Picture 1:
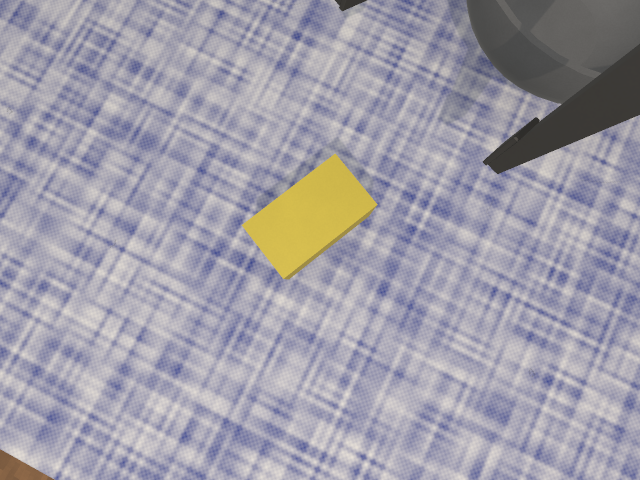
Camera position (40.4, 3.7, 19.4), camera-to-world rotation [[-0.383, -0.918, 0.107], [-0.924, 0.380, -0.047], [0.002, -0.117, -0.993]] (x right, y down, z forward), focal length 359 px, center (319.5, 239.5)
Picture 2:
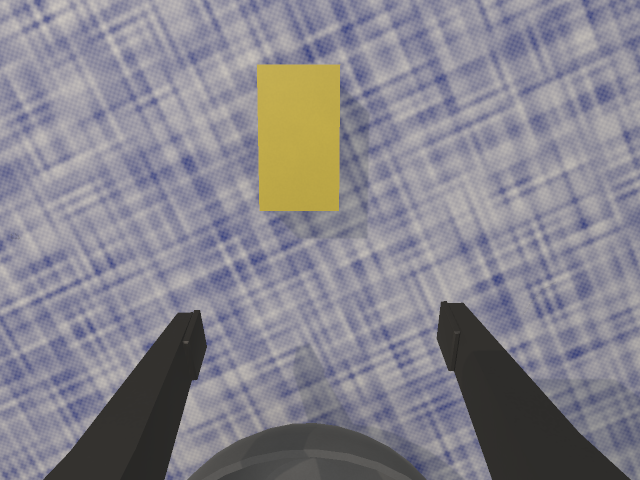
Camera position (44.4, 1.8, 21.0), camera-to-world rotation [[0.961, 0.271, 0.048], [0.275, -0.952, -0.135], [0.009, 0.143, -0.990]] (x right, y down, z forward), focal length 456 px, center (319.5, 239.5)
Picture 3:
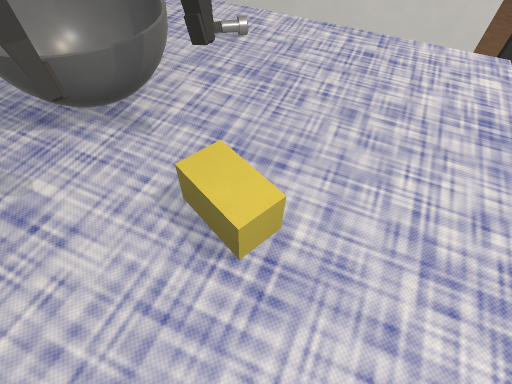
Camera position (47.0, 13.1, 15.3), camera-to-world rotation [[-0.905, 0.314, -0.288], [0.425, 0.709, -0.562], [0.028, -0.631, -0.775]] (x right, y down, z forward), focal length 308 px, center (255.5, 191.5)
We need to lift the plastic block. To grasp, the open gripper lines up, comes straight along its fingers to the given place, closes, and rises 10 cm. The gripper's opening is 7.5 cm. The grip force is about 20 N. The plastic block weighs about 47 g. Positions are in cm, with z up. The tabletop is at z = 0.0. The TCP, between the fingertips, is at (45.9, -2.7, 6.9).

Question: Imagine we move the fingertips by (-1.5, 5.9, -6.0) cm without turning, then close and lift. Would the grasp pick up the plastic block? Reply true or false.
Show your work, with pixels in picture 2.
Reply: Open fingertips: (238, 145) and (412, 139)
Their height above the table: 0.9 cm
Way in: clear.
The fingers overlap it by 2.5 cm from their tips.
Width at the pads: 3.1 cm
Once gripped, the pads press on it head-on.
Weight: about 47 g
Center of mass: (300, 142)
The pads can hold that.
Answer: true
